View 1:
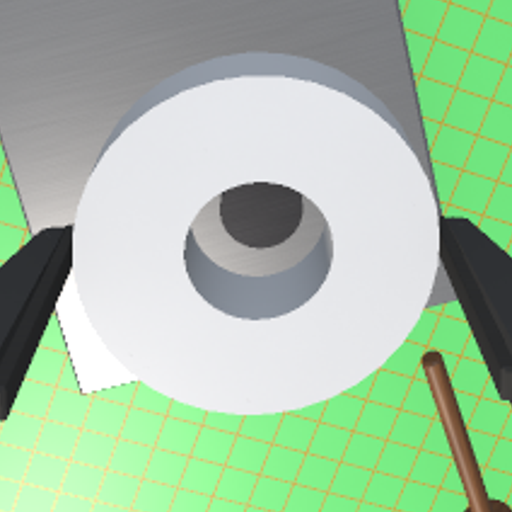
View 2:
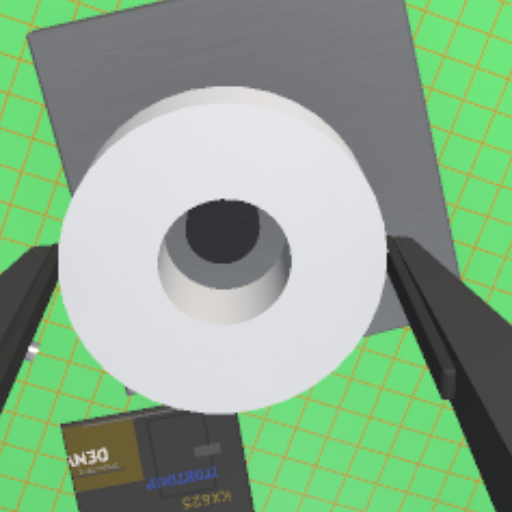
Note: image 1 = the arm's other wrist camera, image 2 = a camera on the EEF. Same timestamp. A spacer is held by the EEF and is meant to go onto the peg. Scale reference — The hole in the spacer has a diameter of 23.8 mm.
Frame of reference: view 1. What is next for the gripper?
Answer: It's lined up and straight, so push it straight on.
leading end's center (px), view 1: (258, 213)
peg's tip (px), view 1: (261, 210)
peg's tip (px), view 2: (222, 228)
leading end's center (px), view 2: (225, 232)
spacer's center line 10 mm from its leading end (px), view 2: (225, 256)
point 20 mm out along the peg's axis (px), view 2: (221, 279)
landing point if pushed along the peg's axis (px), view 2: (225, 229)
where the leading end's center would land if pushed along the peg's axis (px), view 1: (258, 209)
